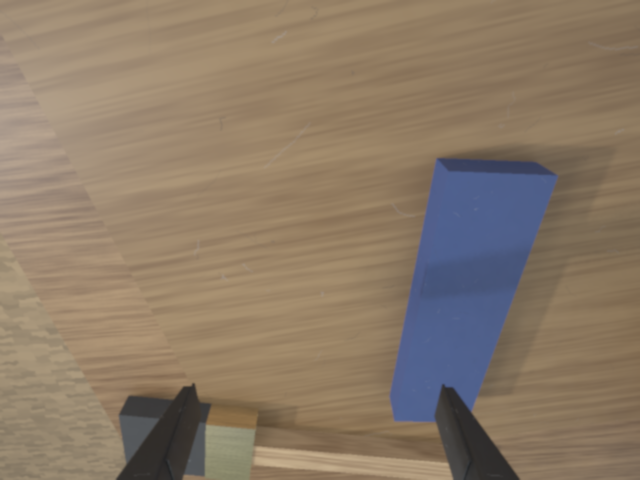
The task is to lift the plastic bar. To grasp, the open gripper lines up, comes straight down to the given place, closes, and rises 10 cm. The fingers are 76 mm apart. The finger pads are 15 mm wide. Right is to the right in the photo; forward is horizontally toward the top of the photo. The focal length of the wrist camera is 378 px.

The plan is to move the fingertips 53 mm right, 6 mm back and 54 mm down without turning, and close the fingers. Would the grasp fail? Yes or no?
No
